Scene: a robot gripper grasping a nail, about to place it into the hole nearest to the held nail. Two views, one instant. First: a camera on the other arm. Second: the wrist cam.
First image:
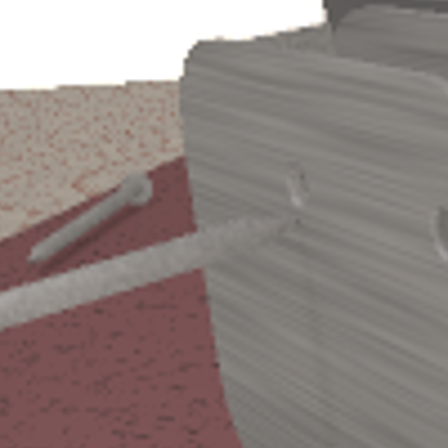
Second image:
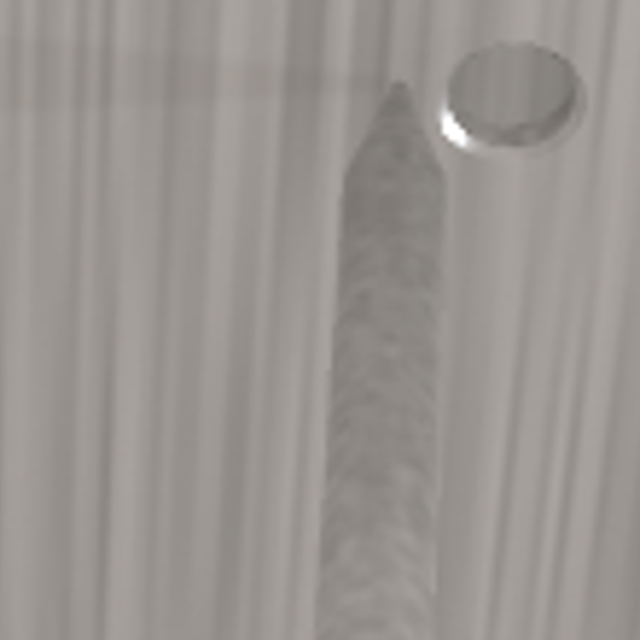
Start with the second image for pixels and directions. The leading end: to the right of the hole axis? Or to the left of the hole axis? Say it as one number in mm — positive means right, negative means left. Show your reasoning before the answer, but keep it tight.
Leading end at (399, 86), hole at (512, 103)
Gap along the axis ≈ 0.2 mm
Pushed straight in, it lands at (399, 84)
Its miss has a component of 111.5 px left
Scale that way ≈ 20.6 px/mm
Offset = 111.5 / 20.6 = 5.4 mm
So: -5.4
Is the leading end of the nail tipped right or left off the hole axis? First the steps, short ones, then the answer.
Leading end at (399, 86)
30 mm back along its center line: (377, 542)
If it were straight, that would be at (413, 544)
The difference has a component of 35.6 px left
At about 24.02 px/mm, that's 35.6 / 24.02 = 1.5 mm
Its rear end leans asin(1.5 / 30) = 3° that way, so its leading end points right
So: Right
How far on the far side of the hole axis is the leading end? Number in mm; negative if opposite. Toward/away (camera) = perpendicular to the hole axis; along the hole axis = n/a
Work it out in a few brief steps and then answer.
The second image: leading end at (399, 86), hole at (512, 103)
The first image: leading end at (298, 219), hole at (296, 183)
Let g be the gap along the axis, d the offset away from the second image's camera, and s the offset to the right in the second image
s ≈ -5.4 mm
In the second image it looks -1.1 mm out along the axis: 0.63 g + 0.78 d + 0.02 s = -1.1
In the first image it looks 1.0 mm out along the axis: 0.92 g - 0.38 d - 0.05 s = 1.0
Solving: g = 0.2 mm, d = -1.4 mm
So: -1.4
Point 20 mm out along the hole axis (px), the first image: (168, 214)
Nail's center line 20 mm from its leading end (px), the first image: (173, 257)
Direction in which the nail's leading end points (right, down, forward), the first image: [0.89, -0.29, 0.35]
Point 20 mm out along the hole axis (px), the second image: (532, 393)
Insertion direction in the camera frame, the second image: [0.00, -0.52, 0.86]
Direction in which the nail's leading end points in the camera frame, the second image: [0.05, -0.52, 0.86]
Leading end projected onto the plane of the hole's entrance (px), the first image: (299, 219)
